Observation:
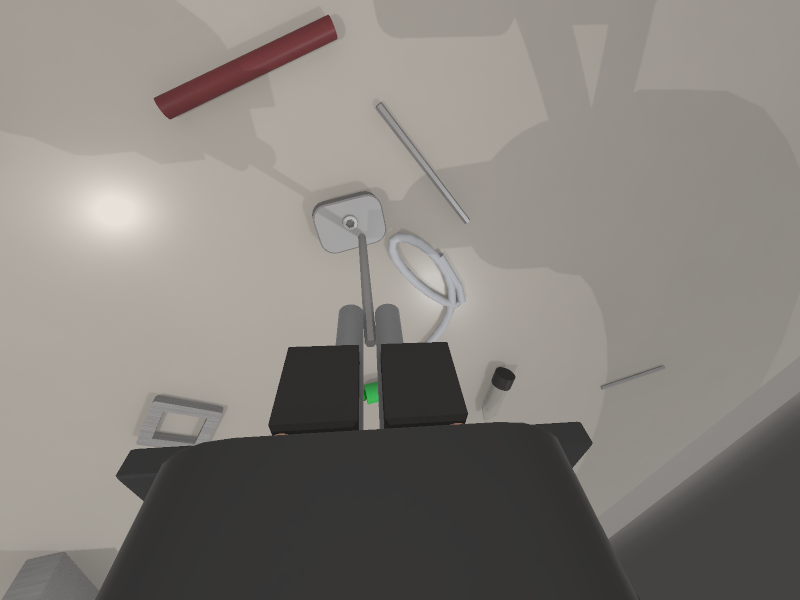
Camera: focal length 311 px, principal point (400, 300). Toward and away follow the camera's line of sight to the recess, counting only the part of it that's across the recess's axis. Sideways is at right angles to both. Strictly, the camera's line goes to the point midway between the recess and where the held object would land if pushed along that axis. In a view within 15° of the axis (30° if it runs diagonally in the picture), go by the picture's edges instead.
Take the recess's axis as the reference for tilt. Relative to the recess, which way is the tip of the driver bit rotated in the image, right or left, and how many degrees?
Right, 11 degrees

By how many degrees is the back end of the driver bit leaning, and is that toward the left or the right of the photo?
11°, toward the left.

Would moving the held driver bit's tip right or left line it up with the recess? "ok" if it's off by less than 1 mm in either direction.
Left

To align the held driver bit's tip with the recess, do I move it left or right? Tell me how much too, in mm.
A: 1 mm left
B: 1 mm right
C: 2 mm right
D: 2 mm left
D

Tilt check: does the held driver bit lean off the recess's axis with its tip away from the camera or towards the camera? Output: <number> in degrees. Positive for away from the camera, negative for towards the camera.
-4

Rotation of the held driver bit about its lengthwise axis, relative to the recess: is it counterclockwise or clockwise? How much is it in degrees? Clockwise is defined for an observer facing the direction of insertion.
Can't tell exactly from this view: probably between 24° clockwise and 6° counterclockwise. I'd look again from closer, or from another side.

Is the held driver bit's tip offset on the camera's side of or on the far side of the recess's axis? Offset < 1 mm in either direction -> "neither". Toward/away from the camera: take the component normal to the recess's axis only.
Far side

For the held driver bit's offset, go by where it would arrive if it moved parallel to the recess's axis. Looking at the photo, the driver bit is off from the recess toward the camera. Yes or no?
No

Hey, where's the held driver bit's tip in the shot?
(361, 236)

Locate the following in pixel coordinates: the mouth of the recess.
(350, 223)

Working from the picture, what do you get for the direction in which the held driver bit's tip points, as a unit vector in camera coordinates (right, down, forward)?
[-0.13, -0.60, 0.79]

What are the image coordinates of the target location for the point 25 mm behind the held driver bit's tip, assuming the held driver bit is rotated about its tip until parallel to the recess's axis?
(371, 252)

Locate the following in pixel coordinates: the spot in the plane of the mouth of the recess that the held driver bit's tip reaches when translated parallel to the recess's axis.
(361, 236)

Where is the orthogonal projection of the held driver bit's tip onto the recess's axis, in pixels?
(350, 223)

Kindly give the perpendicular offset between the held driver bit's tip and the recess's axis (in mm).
9
